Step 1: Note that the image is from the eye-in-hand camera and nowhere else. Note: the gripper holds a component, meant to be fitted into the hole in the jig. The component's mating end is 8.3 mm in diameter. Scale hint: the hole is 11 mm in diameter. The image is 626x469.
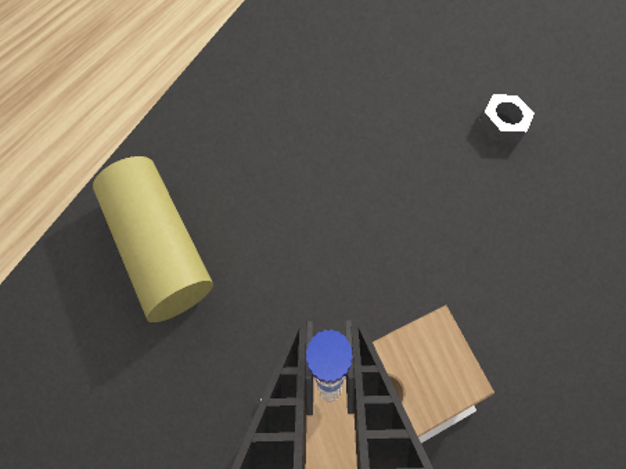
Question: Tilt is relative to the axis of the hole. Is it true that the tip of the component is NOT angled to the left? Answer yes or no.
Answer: yes
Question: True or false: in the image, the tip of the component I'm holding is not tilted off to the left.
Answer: True
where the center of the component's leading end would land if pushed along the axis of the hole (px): (328, 390)
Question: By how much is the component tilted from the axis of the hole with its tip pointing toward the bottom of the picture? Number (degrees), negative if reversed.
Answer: -1
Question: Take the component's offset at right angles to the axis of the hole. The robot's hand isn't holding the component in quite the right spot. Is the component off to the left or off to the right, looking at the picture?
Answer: It's off to the left.
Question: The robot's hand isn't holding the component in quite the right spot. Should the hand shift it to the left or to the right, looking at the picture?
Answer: It should shift it to the right.
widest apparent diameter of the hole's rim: 36 px
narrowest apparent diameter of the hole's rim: 30 px
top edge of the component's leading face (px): (329, 376)
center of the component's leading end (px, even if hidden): (329, 388)
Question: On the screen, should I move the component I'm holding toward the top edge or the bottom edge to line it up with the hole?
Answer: bottom
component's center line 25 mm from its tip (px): (329, 380)
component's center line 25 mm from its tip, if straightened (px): (334, 378)
